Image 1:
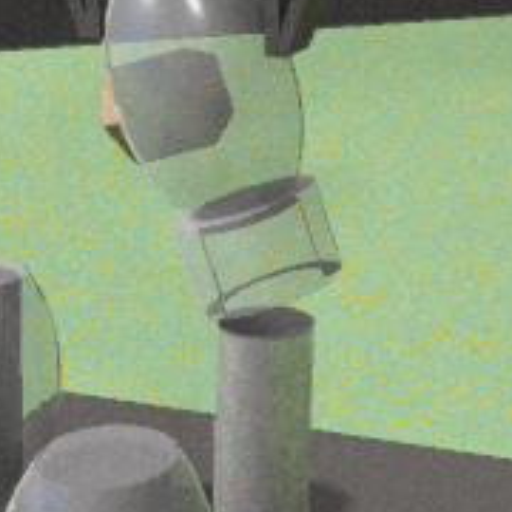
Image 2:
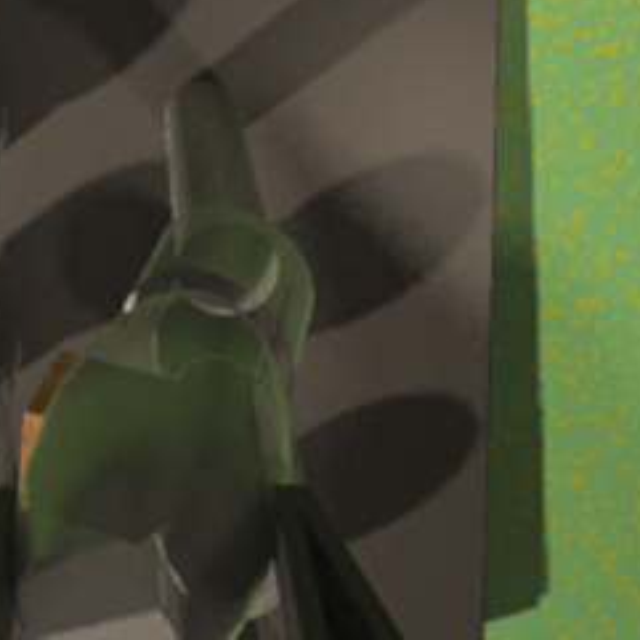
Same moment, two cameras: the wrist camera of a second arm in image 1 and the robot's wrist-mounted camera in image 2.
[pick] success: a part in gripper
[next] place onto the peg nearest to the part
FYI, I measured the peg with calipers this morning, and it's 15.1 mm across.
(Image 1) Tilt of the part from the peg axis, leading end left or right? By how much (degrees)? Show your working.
Leading end at [274, 289]
30 mm back along its center line: [214, 111]
If it were straight, that would be at [279, 105]
The difference has a component of 65.7 px left
At about 6.6 px/mm, that's 65.7 / 6.6 = 10.0 mm
Its tail end leans asin(10.0 / 30) = 19° that way, so its leading end points right
Final answer: right, 19 deg
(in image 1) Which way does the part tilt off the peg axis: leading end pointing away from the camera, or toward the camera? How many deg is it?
toward, 5 deg
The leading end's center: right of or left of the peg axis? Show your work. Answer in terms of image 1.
Leading end at [274, 289], peg at [266, 322]
Gap along the axis ≈ 5.0 mm
Pushed straight on, it lands at [273, 318]
Its miss has a component of 6.2 px right
Scale that way ≈ 6.42 px/mm
Offset = 6.2 / 6.42 = 1.0 mm
Final answer: right
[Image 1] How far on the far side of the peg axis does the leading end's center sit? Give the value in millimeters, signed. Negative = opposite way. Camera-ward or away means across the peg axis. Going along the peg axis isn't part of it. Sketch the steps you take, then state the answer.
Image 1: leading end at [274, 289], peg at [266, 322]
Image 2: leading end at [233, 277], peg at [227, 268]
Let g be the gap along the axis, d the offset away from image 1's camera, and s the offset to the right in image 1
s ≈ 1.0 mm
In image 1 it looks 5.2 mm out along the axis: 0.93 g + 0.37 d = 5.2
In image 2 it looks 1.2 mm out along the axis: 0.56 g - 0.81 d - 0.2 s = 1.2
Solving: g = 4.9 mm, d = 1.7 mm
Final answer: 1.7
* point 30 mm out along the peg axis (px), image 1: [272, 139]
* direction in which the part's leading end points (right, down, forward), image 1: [0.28, 0.95, 0.16]
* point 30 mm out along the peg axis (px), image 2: [254, 424]
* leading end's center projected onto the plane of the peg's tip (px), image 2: [229, 257]
